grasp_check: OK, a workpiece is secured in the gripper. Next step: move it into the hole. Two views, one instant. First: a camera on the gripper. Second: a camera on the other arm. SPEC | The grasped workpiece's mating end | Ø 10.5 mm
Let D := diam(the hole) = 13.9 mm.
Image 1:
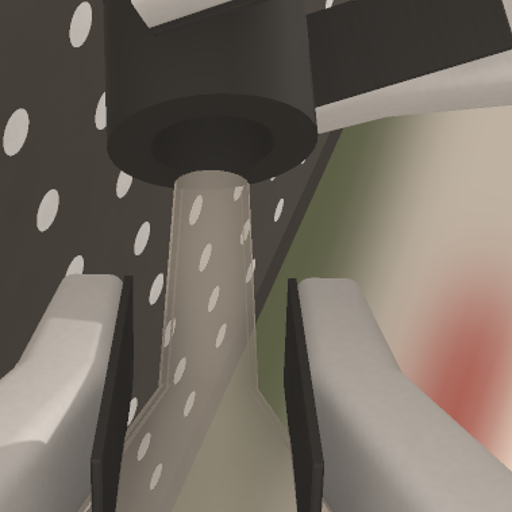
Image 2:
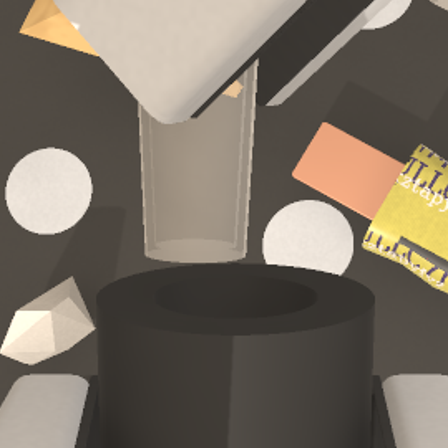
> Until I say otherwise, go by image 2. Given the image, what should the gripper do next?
Swing the workpiece's back end 4° nearer to the camera, pivoting on its tip. Shift the workpiece 3.3 mm to the right and 1.4 mm nearer to the camera. Then slide it straight in.
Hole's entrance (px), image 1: (212, 145)
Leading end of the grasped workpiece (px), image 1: (211, 186)
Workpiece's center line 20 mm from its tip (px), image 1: (208, 358)
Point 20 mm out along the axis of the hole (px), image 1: (223, 317)
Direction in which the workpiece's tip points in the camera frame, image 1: [0.02, -0.93, 0.36]
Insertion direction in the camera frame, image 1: [-0.05, -0.93, 0.37]
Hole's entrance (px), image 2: (235, 296)
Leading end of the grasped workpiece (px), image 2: (195, 254)
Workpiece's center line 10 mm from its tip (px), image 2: (196, 134)
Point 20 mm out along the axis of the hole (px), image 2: (235, 51)
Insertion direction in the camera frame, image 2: [0.00, 0.95, 0.31]
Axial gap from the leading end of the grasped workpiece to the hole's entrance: 3.2 mm
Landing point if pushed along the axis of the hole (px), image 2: (195, 291)
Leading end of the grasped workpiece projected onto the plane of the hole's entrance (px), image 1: (210, 160)
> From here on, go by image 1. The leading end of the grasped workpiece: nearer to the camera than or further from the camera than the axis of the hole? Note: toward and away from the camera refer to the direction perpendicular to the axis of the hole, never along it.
Further
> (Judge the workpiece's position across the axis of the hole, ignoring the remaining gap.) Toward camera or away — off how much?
3.6 mm away from the camera.
